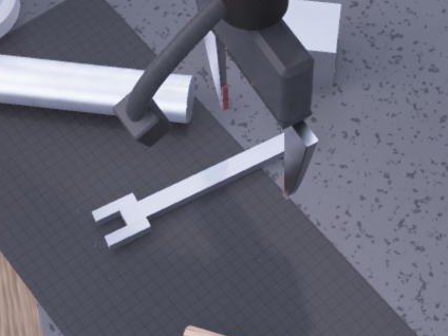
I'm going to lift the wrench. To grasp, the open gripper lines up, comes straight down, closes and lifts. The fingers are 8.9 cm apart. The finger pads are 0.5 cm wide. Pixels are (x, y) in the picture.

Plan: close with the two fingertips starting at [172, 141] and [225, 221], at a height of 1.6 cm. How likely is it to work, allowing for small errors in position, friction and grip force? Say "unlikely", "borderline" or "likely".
unlikely
